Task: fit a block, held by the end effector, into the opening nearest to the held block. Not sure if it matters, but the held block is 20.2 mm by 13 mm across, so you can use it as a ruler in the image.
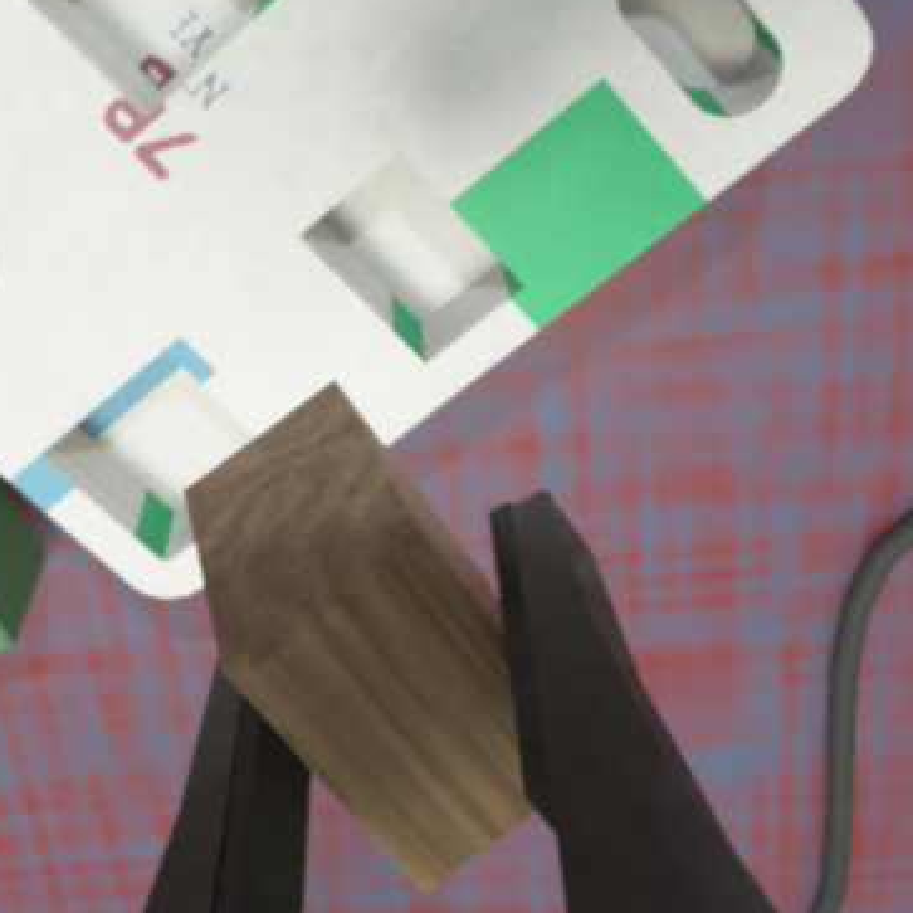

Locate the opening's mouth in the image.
(412, 261)
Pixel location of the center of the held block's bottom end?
(337, 529)
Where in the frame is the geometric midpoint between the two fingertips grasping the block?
(399, 595)
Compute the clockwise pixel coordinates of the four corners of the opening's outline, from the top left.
(297, 236), (398, 151), (525, 287), (425, 365)
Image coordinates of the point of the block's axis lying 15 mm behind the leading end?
(386, 640)
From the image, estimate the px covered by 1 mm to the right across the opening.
8.5
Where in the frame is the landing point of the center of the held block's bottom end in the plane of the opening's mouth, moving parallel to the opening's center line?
(346, 215)
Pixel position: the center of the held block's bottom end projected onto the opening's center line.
(441, 595)
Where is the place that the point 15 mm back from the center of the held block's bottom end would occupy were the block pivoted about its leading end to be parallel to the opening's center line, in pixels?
(333, 670)
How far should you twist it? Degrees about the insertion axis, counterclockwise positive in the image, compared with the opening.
+8
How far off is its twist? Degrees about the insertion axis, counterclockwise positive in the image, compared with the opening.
-8
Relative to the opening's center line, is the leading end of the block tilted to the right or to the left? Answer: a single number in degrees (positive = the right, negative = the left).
-13
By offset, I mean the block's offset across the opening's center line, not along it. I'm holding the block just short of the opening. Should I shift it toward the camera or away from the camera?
I should shift it away from the camera.
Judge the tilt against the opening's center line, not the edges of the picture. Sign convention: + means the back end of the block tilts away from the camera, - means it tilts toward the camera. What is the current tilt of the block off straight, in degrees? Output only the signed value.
-7
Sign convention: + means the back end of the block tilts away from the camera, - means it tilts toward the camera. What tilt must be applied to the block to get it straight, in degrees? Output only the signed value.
+7
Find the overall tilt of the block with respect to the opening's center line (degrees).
15
